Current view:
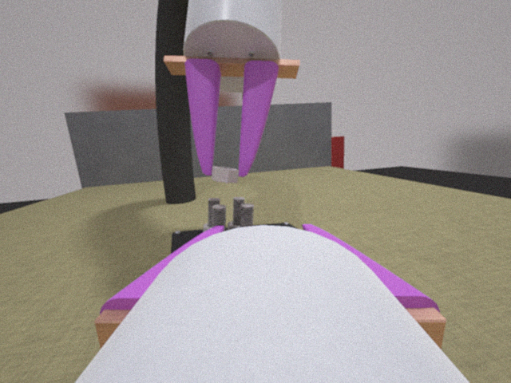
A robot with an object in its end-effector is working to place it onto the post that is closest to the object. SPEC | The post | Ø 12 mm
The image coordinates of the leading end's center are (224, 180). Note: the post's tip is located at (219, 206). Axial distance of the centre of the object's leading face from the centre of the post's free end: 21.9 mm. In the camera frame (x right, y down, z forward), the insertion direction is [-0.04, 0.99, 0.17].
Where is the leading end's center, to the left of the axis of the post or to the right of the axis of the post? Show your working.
Leading end at (224, 180), post at (219, 206)
Gap along the axis ≈ 21.9 mm
Pushed straight on, it lands at (223, 207)
Its miss has a component of 4.4 px to the right
Scale that way ≈ 1.22 px/mm
Offset = 4.4 / 1.22 = 3.6 mm
So: Right
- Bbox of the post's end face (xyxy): [212, 204, 226, 207]
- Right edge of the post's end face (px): (226, 206)
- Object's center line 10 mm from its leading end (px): (225, 168)
